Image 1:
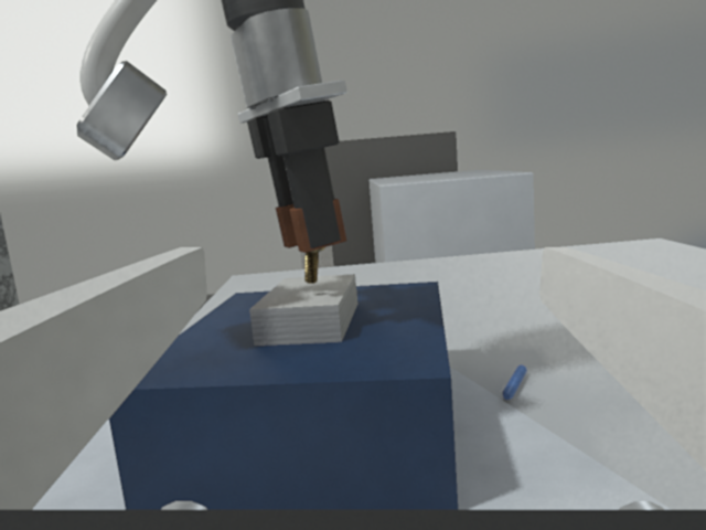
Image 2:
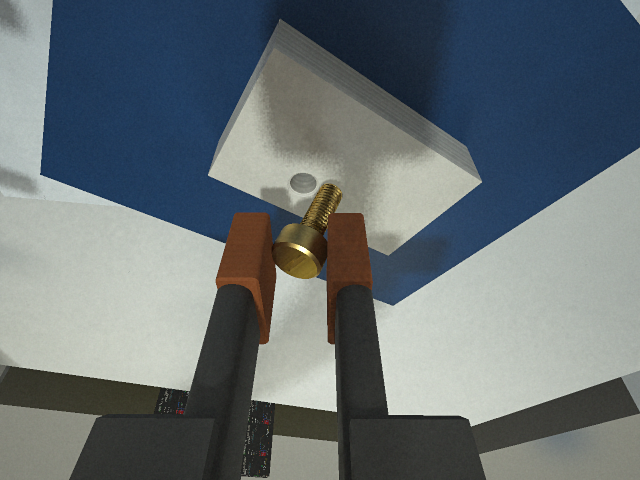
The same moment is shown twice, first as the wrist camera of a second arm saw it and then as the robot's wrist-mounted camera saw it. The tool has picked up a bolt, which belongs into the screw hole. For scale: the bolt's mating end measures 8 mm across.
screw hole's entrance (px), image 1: (321, 293)
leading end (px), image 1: (310, 280)
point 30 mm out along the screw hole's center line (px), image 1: (316, 242)
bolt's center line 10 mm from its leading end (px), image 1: (311, 266)
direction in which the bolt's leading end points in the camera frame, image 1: [-0.08, 0.87, 0.49]
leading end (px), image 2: (331, 192)
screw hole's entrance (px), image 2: (303, 185)
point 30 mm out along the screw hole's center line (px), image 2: (299, 253)
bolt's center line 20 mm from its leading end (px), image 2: (308, 235)
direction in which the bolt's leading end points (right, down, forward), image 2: [0.35, -0.71, 0.61]
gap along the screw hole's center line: 6 mm
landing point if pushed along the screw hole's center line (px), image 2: (331, 179)
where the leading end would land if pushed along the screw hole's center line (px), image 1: (312, 291)
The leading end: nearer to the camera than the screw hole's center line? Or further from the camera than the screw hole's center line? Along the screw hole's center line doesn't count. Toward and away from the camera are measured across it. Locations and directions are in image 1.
further
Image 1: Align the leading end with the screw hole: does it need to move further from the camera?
no
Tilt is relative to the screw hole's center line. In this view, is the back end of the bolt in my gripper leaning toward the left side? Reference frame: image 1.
No
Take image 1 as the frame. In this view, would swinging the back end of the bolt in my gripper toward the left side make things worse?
No
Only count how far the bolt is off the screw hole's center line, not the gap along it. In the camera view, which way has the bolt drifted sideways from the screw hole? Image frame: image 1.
To the left
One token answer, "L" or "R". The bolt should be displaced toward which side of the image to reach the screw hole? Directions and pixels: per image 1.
R
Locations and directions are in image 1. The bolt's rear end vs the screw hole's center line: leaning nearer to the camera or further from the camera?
nearer
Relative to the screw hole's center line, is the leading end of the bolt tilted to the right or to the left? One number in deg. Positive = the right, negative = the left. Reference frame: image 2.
20
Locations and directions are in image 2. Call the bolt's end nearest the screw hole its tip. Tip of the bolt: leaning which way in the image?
Right
